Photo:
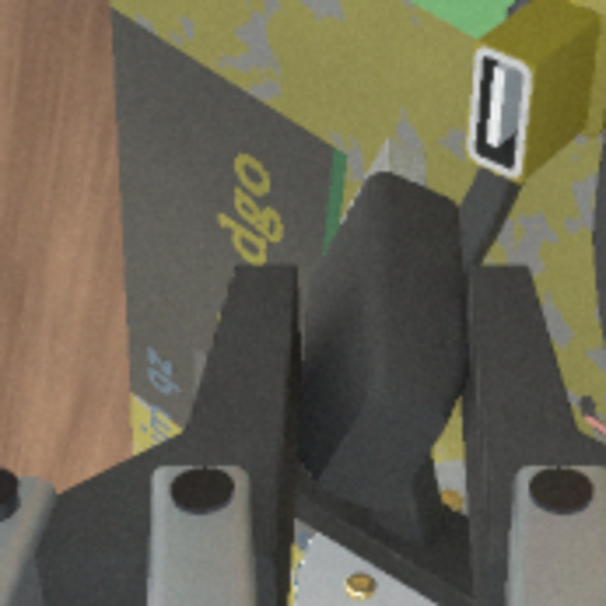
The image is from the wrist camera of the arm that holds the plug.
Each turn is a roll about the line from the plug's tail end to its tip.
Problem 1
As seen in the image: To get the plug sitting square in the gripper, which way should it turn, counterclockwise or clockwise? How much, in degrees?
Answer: 26.4° counterclockwise
